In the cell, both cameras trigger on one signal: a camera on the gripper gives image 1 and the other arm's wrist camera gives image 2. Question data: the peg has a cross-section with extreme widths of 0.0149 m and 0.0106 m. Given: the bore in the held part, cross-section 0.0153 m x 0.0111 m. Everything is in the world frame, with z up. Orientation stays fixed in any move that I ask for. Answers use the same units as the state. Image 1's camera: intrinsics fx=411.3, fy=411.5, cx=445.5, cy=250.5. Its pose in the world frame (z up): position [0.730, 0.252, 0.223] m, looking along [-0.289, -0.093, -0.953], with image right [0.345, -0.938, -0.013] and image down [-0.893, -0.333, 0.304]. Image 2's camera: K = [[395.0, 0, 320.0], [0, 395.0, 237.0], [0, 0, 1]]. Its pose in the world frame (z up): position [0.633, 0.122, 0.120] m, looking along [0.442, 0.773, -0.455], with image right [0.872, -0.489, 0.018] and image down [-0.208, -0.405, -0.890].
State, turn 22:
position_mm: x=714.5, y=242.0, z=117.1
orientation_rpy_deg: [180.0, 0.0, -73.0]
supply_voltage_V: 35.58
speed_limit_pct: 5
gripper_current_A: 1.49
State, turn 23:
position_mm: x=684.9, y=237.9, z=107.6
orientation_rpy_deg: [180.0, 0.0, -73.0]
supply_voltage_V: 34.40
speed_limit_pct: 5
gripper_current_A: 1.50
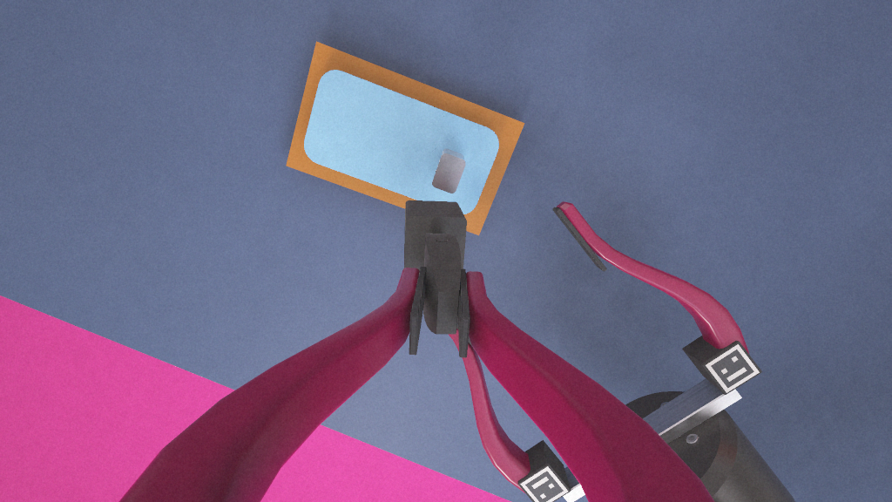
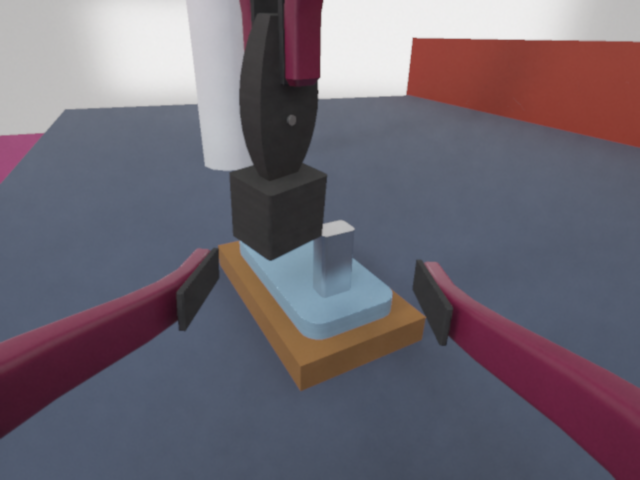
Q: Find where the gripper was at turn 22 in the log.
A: x=714.5, y=242.0, z=117.1
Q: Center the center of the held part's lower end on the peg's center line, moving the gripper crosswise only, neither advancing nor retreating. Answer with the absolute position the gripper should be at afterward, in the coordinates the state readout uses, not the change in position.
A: x=710.0, y=239.1, z=107.6
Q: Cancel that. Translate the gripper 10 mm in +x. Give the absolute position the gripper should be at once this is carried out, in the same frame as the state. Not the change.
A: x=694.9, y=237.9, z=107.6
